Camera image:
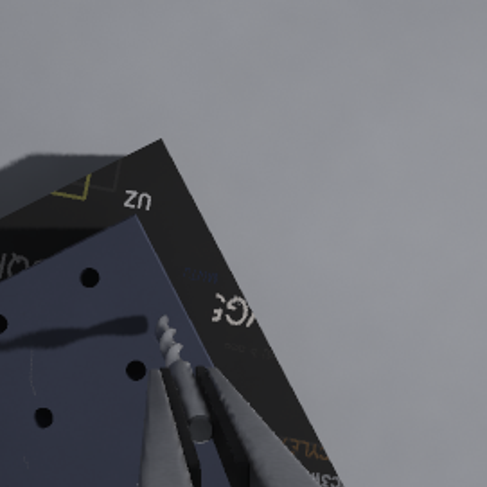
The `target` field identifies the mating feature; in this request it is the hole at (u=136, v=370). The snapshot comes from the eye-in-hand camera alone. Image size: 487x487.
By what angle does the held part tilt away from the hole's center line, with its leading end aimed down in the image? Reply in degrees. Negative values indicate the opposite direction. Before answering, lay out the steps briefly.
Leading end at x=162, y=324
50 mm back along its center line: x=191, y=404
If it were straight, that would be at x=182, y=331
The difference has a component of 74.3 px down in the image
At about 6.13 px/mm, that's 74.3 / 6.13 = 12.1 mm
Its back end leans asin(12.1 / 50) = 14° that way, so its leading end points up in the image
So: -14
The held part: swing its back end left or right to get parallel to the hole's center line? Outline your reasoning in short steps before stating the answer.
Leading end at x=162, y=324
50 mm back along its center line: x=191, y=404
If it were straight, that would be at x=182, y=331
The difference has a component of 8.5 px right
At about 6.06 px/mm, that's 8.5 / 6.06 = 1.4 mm
Its back end leans asin(1.4 / 50) = 2° that way, so its leading end points left
So: left
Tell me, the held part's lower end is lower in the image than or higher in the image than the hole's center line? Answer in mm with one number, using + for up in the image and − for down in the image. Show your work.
Leading end at x=162, y=324, hole at x=136, y=370
Gap along the axis ≈ 2.5 mm
Pushed straight in, it lands at x=161, y=323
Its miss has a component of 46.8 px up in the image
Scale that way ≈ 4.29 px/mm
Offset = 46.8 / 4.29 = 10.9 mm
So: 10.9
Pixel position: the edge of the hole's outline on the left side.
x=125, y=370
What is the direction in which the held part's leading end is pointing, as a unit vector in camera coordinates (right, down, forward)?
[-0.01, -0.14, 0.99]
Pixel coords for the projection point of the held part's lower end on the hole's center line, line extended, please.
x=136, y=371
